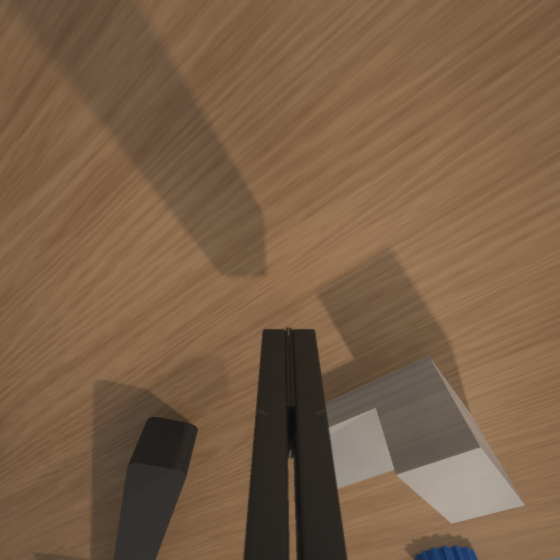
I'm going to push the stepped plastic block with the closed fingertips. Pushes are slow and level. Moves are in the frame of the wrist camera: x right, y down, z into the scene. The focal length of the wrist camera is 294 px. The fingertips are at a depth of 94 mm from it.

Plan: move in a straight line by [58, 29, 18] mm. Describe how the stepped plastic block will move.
It slides, and turns clockwise by about 20° (seen from above).

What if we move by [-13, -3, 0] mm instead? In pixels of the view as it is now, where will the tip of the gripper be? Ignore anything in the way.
[246, 346]

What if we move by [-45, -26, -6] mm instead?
[139, 274]
